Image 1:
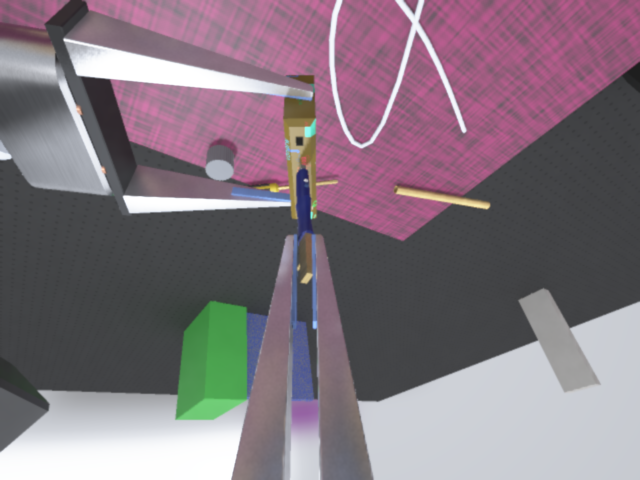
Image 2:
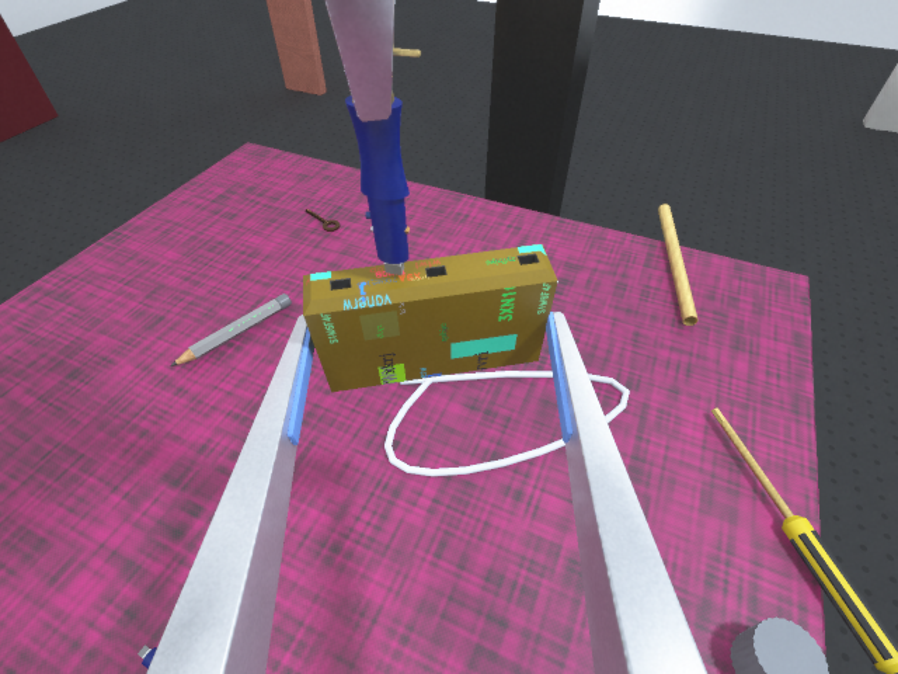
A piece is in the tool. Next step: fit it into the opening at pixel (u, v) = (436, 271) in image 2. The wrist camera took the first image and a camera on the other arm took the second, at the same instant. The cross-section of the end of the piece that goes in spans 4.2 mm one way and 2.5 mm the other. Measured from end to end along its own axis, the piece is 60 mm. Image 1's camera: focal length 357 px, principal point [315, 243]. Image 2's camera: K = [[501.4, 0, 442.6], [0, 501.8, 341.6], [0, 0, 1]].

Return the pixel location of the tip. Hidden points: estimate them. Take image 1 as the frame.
[301, 167]
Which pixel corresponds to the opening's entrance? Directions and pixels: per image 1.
[301, 181]
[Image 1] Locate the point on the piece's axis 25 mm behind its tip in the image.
[303, 207]
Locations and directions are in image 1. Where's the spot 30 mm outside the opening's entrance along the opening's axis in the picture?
[301, 228]
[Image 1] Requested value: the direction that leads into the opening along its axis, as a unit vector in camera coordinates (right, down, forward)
[-0.02, -0.80, 0.60]
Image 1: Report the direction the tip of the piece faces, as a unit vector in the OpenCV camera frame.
[-0.05, -0.80, 0.60]
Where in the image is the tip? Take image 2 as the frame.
[395, 270]
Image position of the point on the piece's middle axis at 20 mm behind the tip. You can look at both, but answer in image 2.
[386, 203]
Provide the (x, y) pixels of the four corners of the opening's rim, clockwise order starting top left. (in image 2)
[425, 268], [444, 266], [446, 274], [427, 277]
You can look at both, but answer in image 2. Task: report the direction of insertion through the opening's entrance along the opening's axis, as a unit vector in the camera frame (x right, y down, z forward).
[0.01, 0.60, 0.80]
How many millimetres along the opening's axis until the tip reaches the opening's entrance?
1.5 mm
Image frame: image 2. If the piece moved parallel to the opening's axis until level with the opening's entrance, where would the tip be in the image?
[395, 275]
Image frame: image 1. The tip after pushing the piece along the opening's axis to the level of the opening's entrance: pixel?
[301, 165]
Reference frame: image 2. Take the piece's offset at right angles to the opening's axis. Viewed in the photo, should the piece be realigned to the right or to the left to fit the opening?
Right
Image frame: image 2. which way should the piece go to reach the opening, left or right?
right
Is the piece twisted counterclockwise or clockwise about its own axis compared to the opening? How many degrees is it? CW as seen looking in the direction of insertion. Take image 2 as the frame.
Can't tell exactly from this view: probably between 31.0° clockwise and 3.0° clockwise. I'd look again from closer, or from another side.
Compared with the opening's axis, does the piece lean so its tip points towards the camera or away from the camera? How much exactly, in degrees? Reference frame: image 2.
Towards, 1.8°
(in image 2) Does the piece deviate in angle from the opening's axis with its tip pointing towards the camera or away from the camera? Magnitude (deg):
Towards, 1.8°
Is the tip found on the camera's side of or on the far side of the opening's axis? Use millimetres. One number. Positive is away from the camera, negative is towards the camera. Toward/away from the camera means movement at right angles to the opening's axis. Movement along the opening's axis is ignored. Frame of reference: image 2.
-0.3
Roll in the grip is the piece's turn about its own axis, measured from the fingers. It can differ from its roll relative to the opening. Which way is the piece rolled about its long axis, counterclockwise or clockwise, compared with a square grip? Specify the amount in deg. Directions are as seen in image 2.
Can't tell exactly from this view: probably between 35.0° clockwise and 7.0° clockwise. I'd look again from closer, or from another side.
